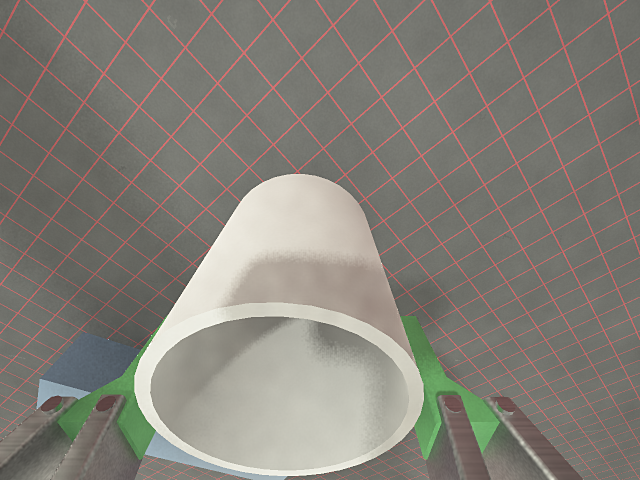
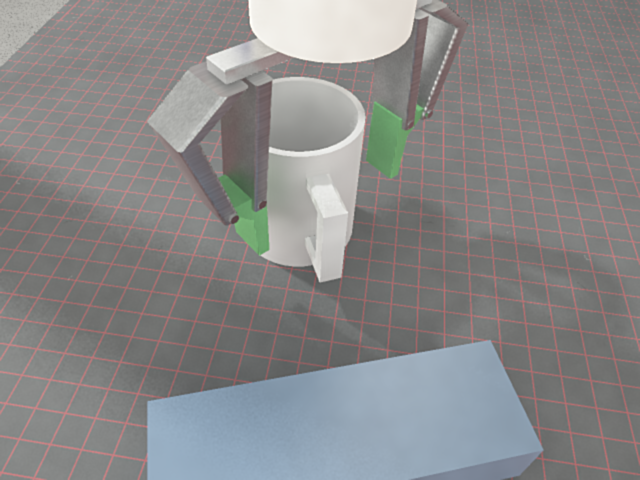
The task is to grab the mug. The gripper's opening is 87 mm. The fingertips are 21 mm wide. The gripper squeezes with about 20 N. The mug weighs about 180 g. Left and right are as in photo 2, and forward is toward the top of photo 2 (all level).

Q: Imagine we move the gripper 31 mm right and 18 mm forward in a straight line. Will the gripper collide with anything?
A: Yes.
